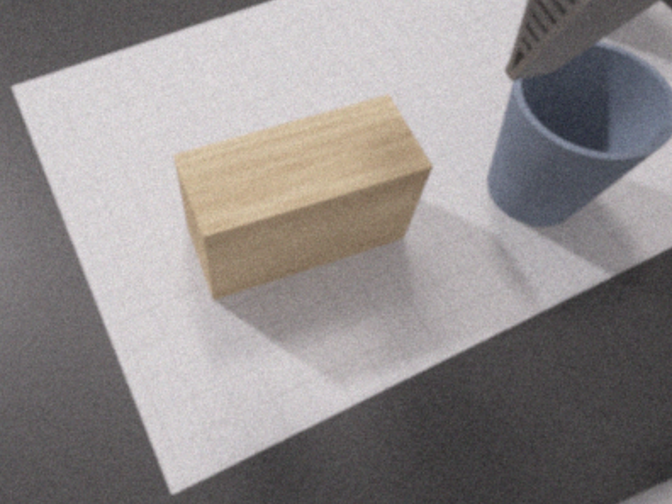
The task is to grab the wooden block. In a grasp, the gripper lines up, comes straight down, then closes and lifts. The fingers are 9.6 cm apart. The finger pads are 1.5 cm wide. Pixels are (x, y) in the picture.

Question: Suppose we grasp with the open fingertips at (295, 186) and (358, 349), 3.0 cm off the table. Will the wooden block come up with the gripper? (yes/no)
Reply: no
